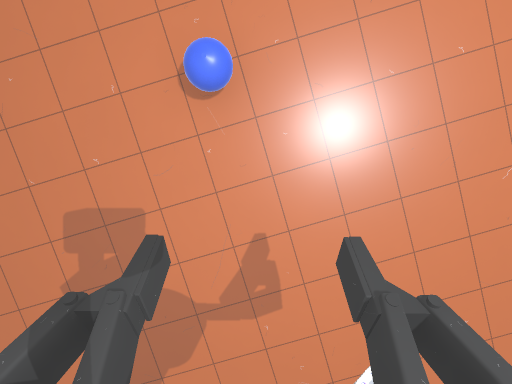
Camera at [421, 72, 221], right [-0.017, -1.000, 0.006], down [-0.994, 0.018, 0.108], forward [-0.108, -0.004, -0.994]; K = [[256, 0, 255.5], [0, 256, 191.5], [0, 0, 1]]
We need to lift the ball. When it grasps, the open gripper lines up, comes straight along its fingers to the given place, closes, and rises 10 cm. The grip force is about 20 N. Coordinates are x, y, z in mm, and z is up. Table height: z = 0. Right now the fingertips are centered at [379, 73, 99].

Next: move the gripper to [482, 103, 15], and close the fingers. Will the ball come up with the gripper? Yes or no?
Yes
